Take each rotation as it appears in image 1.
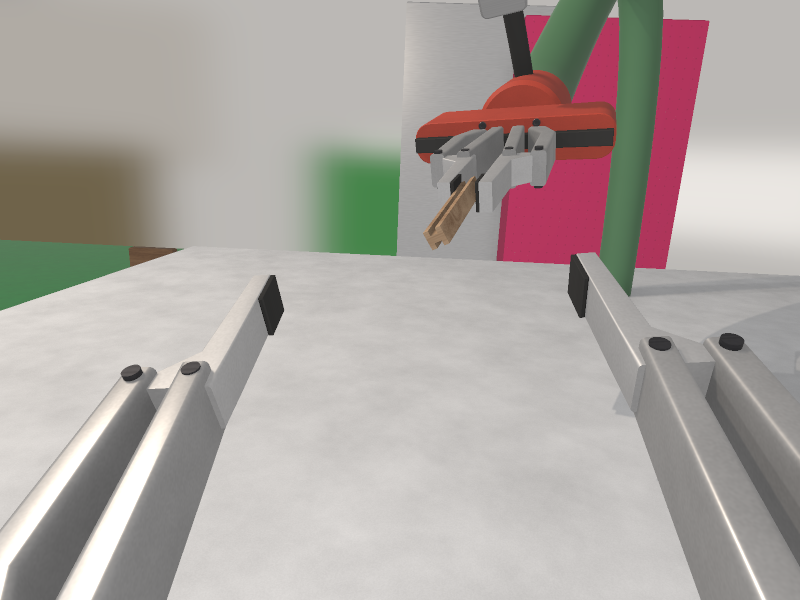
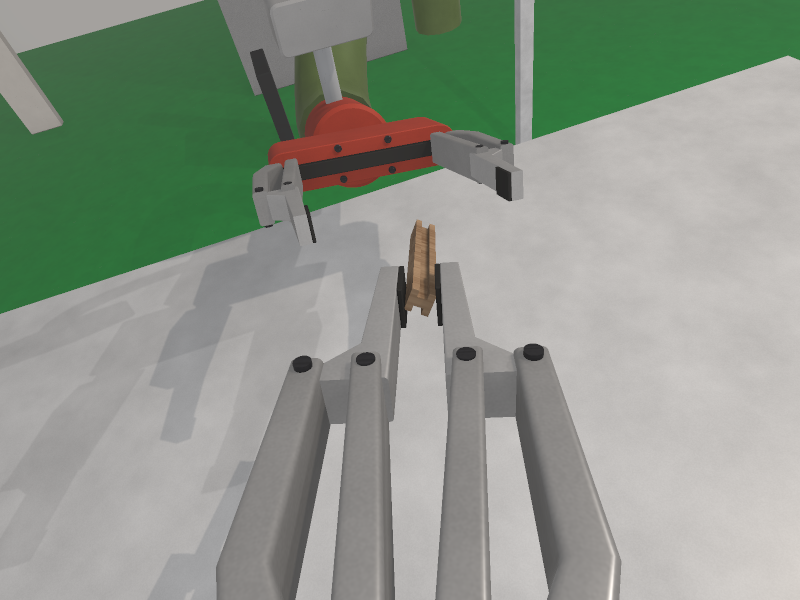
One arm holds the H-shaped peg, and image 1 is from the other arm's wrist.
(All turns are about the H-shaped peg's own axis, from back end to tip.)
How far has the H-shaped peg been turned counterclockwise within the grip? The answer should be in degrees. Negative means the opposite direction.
24

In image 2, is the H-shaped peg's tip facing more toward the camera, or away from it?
away
